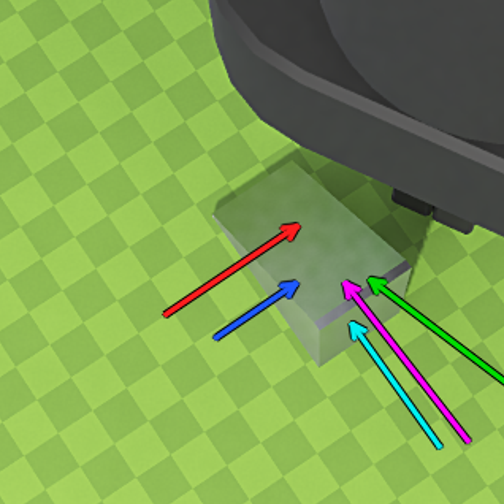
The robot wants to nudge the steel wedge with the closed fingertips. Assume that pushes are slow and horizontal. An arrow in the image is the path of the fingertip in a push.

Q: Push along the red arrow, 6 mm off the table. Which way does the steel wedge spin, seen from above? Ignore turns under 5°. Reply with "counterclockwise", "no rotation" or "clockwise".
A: clockwise
